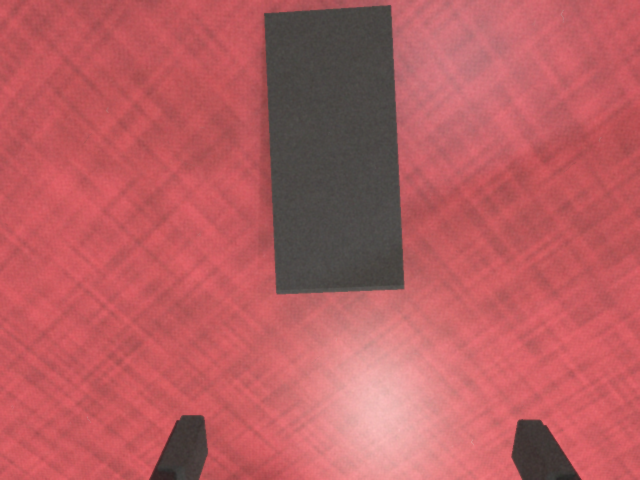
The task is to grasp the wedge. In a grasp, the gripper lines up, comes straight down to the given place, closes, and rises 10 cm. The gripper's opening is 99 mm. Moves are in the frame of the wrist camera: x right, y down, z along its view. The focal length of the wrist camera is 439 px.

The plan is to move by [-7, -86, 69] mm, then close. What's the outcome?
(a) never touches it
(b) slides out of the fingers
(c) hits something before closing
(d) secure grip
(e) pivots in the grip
d

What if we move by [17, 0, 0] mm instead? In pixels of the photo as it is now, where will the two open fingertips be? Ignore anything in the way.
[258, 434] and [565, 438]

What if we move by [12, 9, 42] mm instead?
[261, 411] and [499, 414]

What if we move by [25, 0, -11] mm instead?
[280, 450] and [614, 455]
